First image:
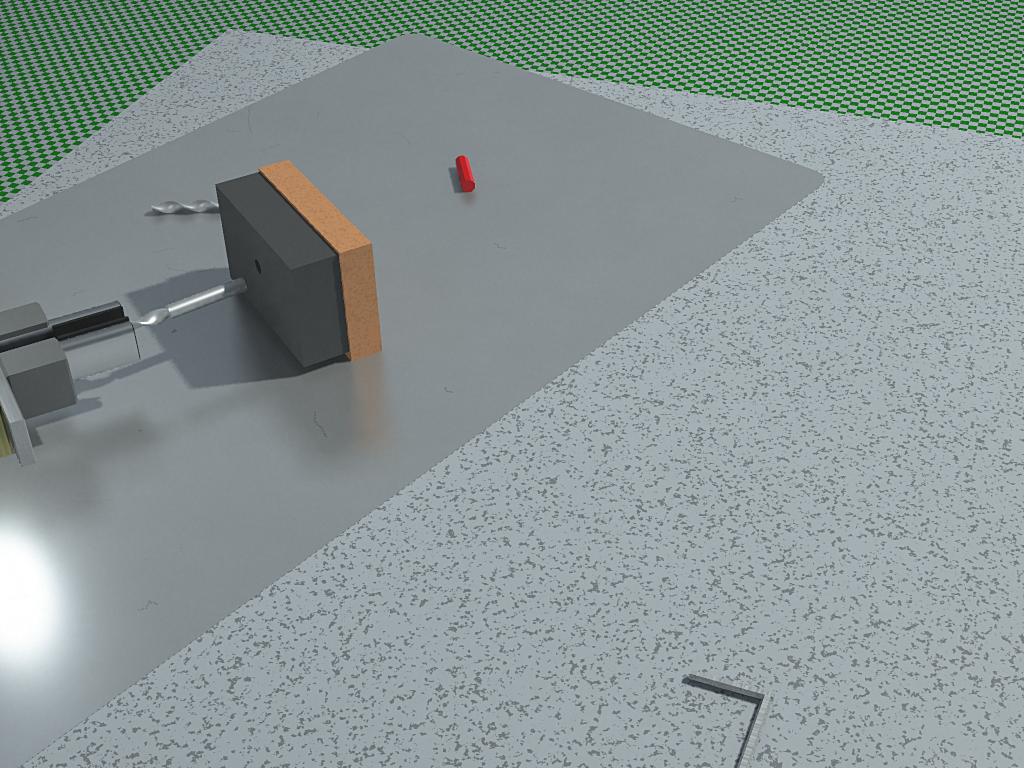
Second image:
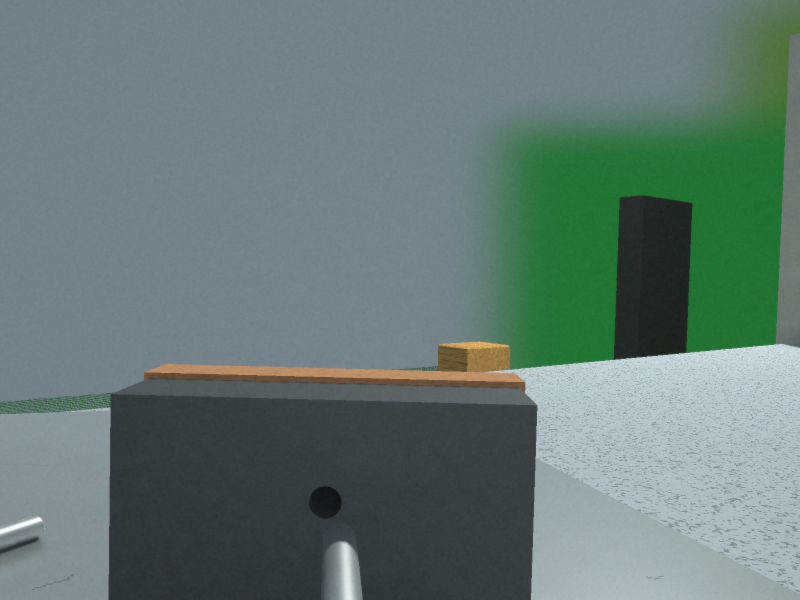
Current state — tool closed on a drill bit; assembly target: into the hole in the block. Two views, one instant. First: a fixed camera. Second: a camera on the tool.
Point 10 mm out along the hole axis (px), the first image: (236, 273)
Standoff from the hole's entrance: 8 mm
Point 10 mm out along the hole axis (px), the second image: (319, 519)
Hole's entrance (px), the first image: (258, 266)

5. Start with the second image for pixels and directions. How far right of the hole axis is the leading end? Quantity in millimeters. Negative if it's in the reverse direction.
5

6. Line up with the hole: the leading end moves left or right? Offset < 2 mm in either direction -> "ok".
Left
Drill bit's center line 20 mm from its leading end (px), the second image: (341, 584)
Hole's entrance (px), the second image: (325, 502)

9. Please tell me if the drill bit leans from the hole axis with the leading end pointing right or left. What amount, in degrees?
Left, 5.9°

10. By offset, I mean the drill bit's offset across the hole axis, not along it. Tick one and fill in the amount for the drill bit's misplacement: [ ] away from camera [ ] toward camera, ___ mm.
Away from camera, 3 mm
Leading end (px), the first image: (245, 283)
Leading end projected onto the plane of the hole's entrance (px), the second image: (343, 522)

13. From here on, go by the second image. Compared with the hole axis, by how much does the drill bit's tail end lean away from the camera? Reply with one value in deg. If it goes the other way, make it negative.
-1.8
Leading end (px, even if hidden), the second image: (339, 538)
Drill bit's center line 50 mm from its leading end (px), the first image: (139, 323)
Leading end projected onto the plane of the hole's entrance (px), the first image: (262, 278)
